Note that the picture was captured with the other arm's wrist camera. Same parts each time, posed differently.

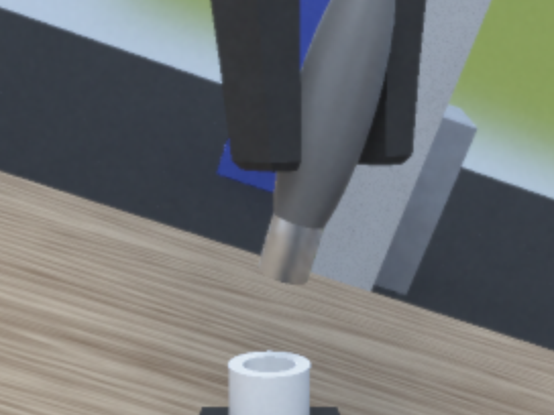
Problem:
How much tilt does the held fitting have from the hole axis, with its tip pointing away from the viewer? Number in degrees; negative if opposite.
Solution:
+4

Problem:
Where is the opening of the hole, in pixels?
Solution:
[269, 363]

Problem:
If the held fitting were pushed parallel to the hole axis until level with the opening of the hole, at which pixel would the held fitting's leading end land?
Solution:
[282, 370]

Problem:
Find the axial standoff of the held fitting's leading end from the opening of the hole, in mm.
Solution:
15.4

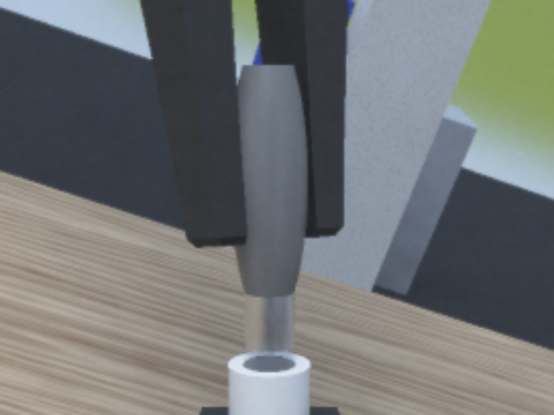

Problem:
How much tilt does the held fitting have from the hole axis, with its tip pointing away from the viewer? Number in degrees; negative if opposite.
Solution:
0

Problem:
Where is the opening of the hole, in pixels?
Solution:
[269, 363]

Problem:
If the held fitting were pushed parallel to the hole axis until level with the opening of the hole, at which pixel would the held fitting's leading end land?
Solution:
[269, 363]

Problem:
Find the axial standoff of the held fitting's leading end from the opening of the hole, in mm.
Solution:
2.9

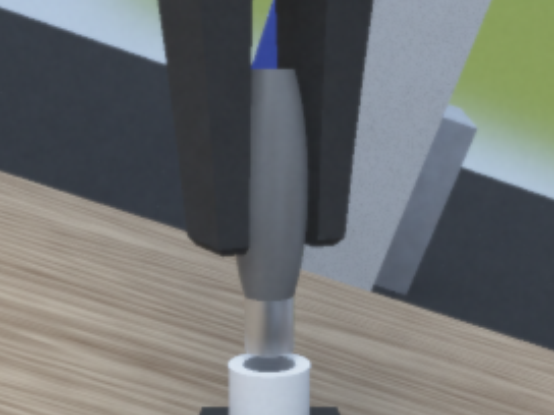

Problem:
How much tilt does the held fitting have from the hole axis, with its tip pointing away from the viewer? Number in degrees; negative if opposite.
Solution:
0

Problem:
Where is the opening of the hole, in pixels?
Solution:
[269, 363]

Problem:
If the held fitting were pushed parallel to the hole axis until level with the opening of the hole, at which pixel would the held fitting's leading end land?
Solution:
[269, 363]

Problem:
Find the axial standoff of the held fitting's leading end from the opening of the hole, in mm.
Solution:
2.3

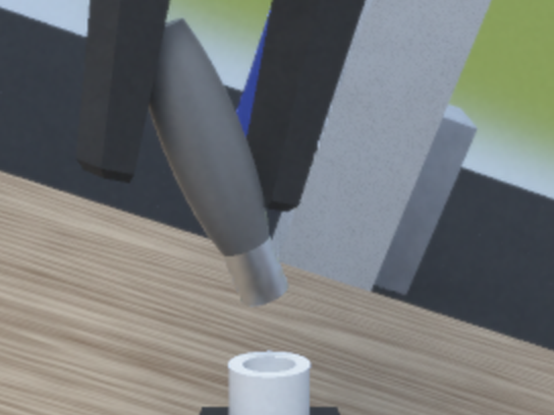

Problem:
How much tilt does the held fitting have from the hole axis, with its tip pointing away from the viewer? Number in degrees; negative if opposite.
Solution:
+9

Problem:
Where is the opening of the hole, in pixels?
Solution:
[269, 363]

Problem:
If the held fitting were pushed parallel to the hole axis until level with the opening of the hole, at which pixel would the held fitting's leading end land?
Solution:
[265, 361]

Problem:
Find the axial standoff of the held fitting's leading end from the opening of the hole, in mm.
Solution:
11.2

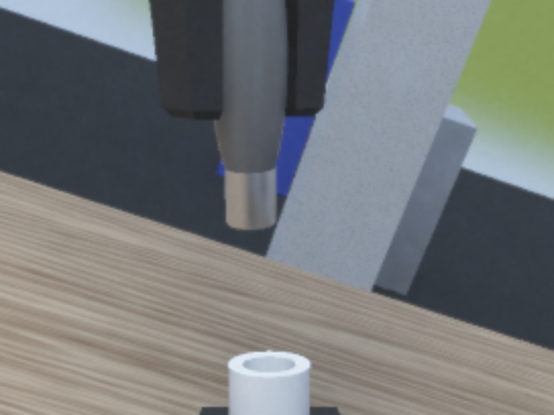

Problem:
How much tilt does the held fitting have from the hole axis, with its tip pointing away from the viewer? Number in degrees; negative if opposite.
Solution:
+7

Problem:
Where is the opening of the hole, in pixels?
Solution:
[269, 363]

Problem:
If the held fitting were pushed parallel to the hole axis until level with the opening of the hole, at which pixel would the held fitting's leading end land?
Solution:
[252, 353]

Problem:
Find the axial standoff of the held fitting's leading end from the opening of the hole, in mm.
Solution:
22.0

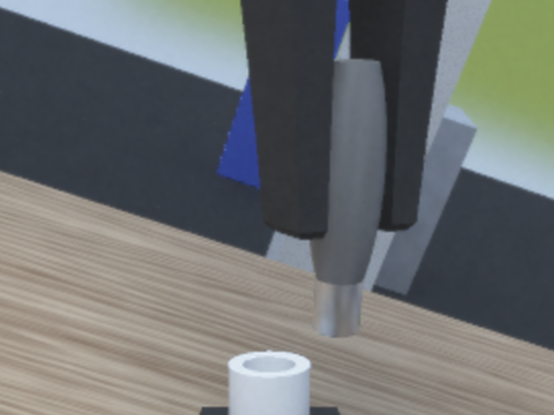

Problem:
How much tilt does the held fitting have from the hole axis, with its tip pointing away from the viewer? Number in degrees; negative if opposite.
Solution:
+4

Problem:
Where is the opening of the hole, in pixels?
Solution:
[269, 363]

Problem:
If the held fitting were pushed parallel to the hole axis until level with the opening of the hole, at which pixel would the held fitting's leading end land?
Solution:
[335, 350]

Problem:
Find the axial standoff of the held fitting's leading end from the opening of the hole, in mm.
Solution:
3.7

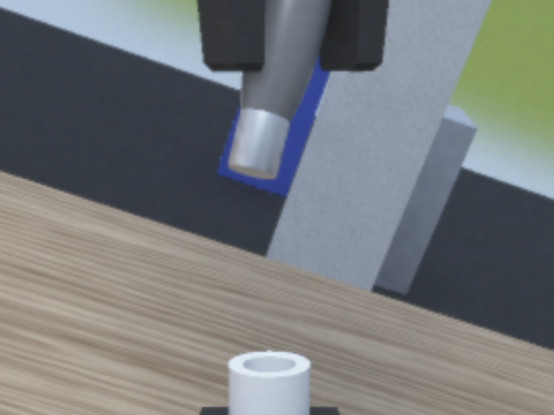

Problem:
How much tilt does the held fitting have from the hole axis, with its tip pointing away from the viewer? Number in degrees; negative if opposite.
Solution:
-17

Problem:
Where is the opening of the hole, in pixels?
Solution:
[269, 363]

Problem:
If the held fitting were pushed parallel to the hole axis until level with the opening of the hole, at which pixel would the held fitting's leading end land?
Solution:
[253, 352]

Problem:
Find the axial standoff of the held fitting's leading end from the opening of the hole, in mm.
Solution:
30.0

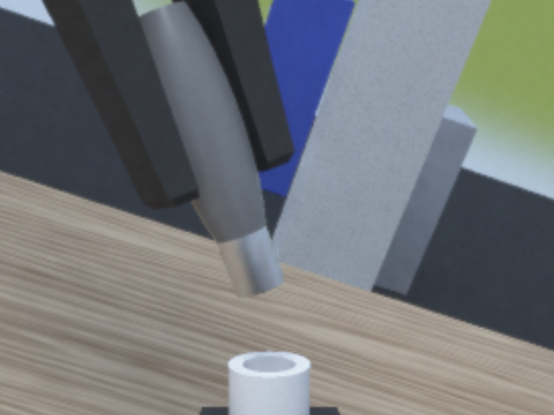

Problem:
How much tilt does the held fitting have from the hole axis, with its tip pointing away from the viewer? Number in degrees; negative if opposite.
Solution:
-2

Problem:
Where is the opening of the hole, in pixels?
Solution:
[269, 363]

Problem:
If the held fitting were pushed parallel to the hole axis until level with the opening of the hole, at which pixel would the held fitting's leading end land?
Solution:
[261, 368]

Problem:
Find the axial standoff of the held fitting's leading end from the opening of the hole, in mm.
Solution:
13.0
